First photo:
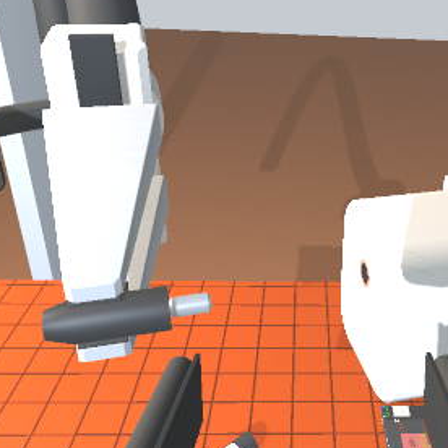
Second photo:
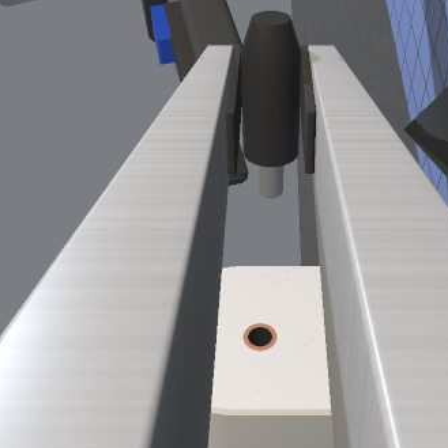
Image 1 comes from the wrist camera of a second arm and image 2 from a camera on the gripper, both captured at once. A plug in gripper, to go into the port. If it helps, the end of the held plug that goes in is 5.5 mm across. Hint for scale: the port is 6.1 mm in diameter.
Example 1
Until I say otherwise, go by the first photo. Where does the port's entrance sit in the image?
[364, 273]
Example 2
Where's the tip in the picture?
[210, 301]
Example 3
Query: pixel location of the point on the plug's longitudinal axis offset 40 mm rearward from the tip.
[52, 324]
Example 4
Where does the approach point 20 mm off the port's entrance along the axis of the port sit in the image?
[298, 282]
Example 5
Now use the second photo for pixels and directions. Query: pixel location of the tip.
[270, 193]
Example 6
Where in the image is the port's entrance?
[260, 336]
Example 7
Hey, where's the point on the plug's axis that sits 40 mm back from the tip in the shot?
[270, 26]
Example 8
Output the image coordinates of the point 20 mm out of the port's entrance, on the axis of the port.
[259, 275]
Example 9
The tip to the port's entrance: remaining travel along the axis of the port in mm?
44.5 mm
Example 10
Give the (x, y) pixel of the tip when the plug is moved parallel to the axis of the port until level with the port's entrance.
[270, 338]
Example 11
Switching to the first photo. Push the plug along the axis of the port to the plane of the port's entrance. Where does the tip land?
[363, 280]
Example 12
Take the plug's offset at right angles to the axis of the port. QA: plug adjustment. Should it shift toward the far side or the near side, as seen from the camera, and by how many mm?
Near side, 2.1 mm
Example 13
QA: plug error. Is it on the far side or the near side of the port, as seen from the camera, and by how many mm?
Far side, 2.1 mm
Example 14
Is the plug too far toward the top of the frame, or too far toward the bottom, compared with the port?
Too far toward the bottom
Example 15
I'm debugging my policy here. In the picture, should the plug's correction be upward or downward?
Upward
